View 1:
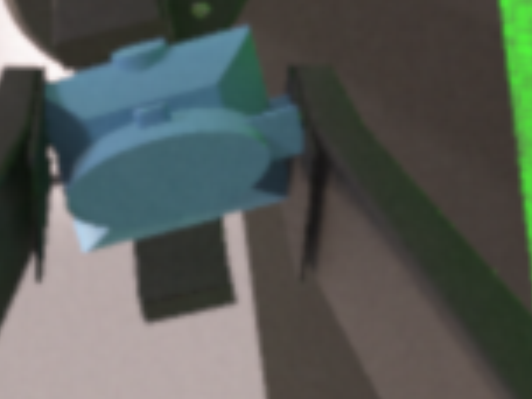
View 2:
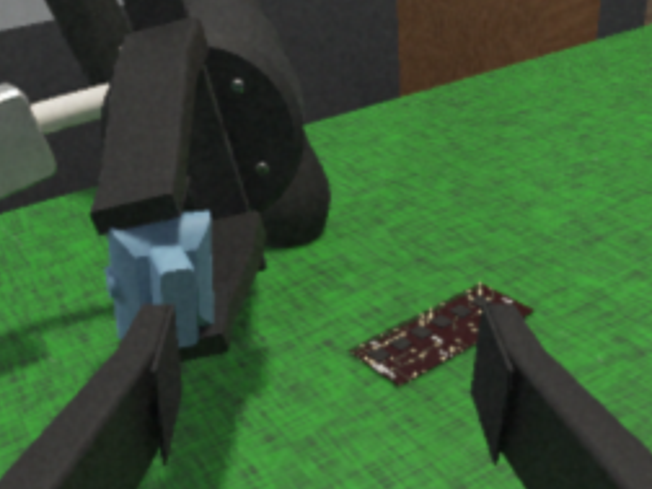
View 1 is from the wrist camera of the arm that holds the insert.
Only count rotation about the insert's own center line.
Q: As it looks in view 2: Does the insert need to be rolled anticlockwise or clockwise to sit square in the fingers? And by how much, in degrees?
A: anticlockwise, 16°
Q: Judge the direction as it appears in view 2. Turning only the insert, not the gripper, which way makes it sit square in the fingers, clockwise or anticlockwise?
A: anticlockwise
